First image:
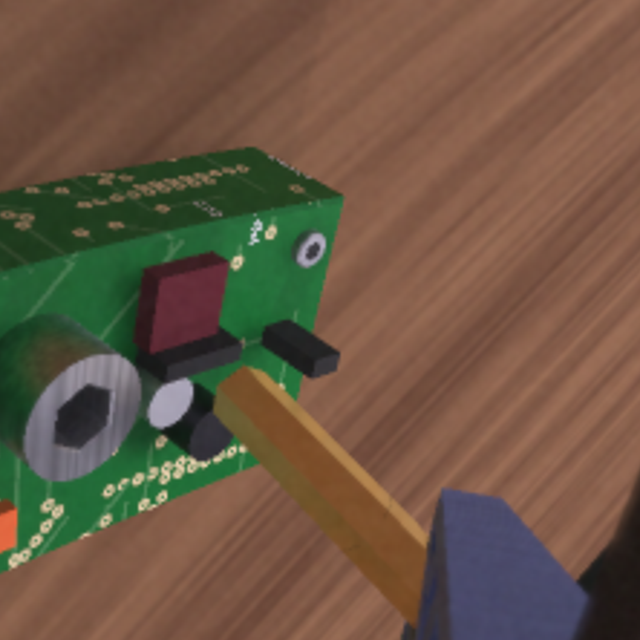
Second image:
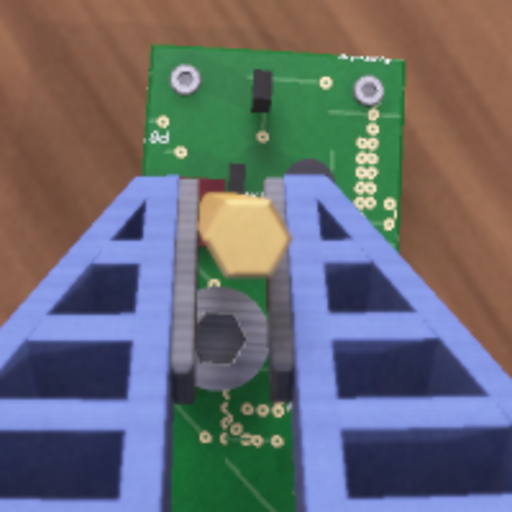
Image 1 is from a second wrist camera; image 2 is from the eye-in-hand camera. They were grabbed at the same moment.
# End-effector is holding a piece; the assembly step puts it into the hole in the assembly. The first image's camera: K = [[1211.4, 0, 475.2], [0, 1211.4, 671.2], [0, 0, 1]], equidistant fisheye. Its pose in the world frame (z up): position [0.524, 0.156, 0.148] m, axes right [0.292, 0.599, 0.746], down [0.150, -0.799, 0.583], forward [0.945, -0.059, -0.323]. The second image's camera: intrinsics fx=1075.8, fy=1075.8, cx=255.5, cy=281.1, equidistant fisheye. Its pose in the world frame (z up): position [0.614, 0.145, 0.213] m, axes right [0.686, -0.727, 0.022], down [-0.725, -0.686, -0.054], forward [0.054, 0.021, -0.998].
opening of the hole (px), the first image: (84, 419)
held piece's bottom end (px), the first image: (237, 390)
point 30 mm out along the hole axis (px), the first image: (297, 593)
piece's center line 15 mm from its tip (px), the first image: (322, 477)
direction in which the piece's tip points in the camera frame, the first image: [-0.64, -0.67, 0.38]
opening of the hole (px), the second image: (218, 338)
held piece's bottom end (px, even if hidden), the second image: (218, 215)
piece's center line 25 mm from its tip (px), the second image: (227, 222)
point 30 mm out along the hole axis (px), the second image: (214, 338)
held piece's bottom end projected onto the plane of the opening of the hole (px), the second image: (219, 219)
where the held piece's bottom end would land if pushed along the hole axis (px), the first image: (209, 370)

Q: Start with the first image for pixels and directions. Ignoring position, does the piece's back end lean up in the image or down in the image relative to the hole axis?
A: down

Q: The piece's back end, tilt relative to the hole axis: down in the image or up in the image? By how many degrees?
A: 8 degrees down

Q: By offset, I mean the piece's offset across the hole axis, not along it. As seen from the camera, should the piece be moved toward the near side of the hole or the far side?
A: near

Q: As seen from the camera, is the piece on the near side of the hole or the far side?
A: far

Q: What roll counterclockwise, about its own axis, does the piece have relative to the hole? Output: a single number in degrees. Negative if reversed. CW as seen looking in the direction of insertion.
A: 3

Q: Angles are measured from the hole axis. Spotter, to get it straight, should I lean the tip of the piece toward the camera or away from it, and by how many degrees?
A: Toward the camera, 4°

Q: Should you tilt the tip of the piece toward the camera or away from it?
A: toward

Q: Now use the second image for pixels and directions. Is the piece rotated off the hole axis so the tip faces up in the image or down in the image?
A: up

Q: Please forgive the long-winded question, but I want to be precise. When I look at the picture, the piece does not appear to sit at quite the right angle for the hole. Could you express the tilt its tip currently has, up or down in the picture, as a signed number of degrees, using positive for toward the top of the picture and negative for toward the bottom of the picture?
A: +8°
